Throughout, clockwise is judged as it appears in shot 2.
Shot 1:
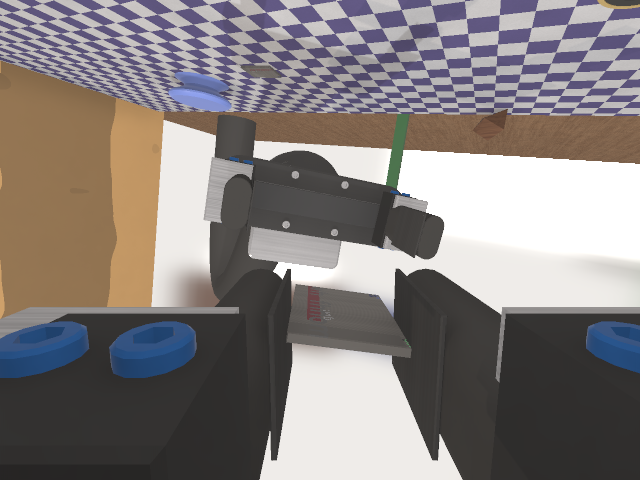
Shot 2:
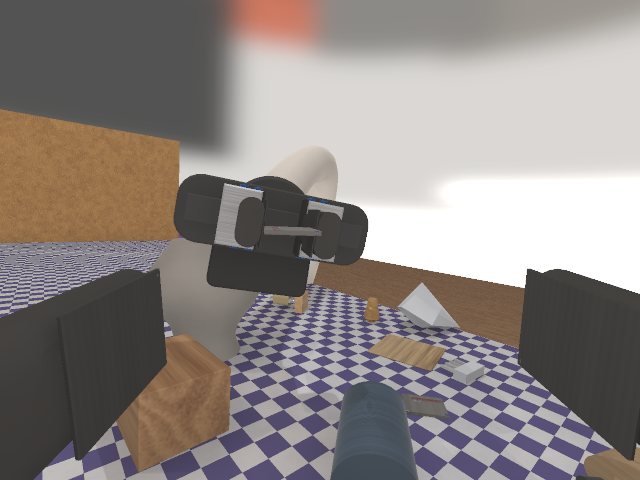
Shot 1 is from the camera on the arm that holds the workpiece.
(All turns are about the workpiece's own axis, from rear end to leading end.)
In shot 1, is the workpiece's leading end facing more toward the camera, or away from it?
away

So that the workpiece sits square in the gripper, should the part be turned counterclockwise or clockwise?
clockwise

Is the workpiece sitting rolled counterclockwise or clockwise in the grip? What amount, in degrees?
counterclockwise, 8°
